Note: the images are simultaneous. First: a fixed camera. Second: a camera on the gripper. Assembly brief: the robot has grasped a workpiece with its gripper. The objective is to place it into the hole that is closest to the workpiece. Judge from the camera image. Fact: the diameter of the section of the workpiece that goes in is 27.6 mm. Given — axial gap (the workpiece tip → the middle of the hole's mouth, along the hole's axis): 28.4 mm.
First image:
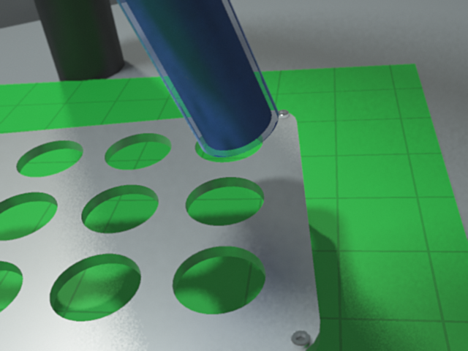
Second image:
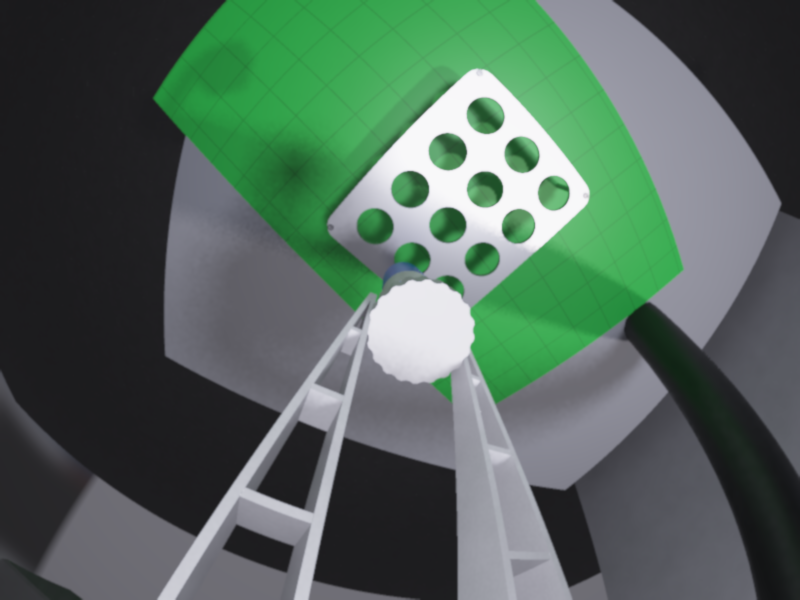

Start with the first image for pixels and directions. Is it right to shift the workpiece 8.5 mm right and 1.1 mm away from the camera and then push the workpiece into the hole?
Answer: No. That move goes the wrong way. Tilt the workpiece's rear end 16 degrees right and 5 degrees away from the camera, pivoting on its tip. Shift the workpiece 8.5 mm left and 1.1 mm away from the camera. Then push it straight in.
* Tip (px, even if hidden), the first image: (239, 129)
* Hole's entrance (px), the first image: (224, 200)
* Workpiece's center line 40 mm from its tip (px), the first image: (186, 24)
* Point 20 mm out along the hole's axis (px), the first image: (217, 152)
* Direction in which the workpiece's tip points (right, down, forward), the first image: [0.38, 0.69, 0.62]
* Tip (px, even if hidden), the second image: (402, 281)
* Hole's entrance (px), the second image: (412, 259)
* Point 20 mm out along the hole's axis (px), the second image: (411, 269)
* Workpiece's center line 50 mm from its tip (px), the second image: (407, 294)
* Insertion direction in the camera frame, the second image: [0.06, -0.45, 0.89]
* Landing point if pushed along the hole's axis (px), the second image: (404, 267)
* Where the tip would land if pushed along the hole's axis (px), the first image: (248, 198)
